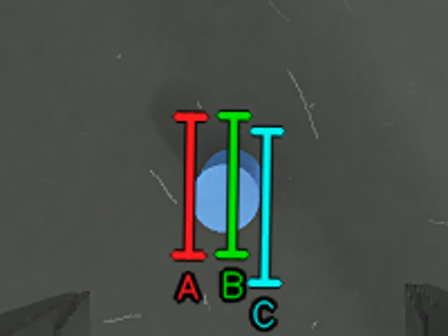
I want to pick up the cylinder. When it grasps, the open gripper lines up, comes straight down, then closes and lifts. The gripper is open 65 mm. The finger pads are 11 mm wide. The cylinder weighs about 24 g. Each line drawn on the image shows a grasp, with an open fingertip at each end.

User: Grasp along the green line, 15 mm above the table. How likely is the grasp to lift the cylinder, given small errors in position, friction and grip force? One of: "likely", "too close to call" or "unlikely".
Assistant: likely
